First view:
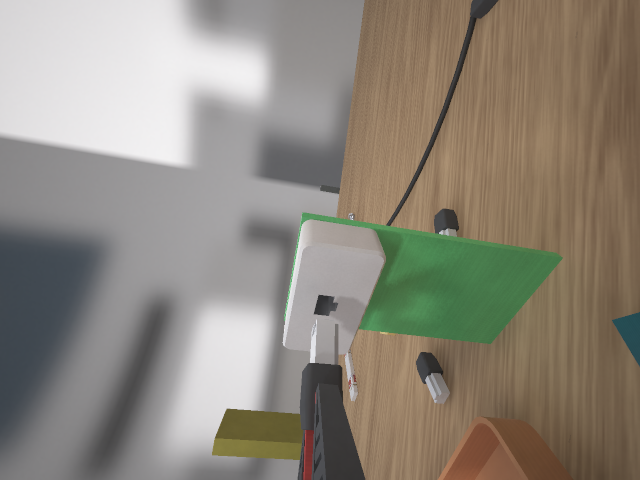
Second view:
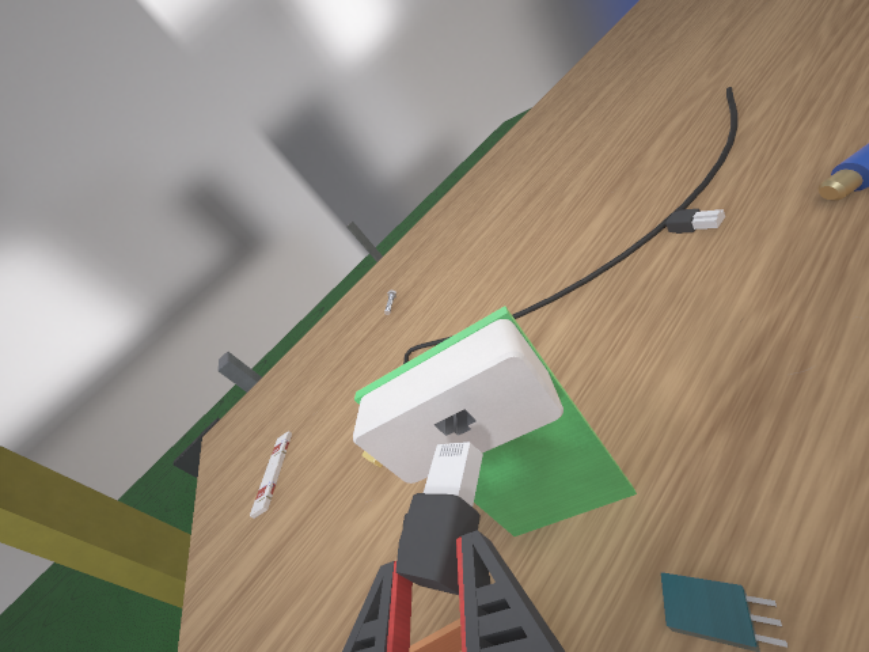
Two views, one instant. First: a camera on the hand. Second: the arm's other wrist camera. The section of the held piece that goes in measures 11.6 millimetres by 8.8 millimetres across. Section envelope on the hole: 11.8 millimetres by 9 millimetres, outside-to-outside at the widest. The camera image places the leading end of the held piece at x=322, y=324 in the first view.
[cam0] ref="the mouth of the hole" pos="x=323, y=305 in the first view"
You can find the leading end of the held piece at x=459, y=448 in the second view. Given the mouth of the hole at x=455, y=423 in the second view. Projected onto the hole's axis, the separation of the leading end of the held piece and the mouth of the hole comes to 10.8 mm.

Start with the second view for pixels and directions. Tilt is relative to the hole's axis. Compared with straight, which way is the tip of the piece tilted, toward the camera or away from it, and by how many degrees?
Toward the camera, 12°
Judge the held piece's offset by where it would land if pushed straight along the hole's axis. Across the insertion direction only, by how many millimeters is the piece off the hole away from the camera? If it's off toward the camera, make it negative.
-1.7 mm
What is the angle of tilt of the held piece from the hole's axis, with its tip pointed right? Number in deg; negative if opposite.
18
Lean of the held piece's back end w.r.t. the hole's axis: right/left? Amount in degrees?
Left, 18°
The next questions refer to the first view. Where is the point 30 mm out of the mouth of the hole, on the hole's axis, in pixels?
x=326, y=376
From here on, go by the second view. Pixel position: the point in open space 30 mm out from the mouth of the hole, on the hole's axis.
x=462, y=520
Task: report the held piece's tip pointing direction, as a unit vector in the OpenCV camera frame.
[0.28, -0.68, 0.67]
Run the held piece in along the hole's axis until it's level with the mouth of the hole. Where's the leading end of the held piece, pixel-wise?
x=457, y=419
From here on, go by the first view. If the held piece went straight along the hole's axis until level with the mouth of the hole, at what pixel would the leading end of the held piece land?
x=322, y=302
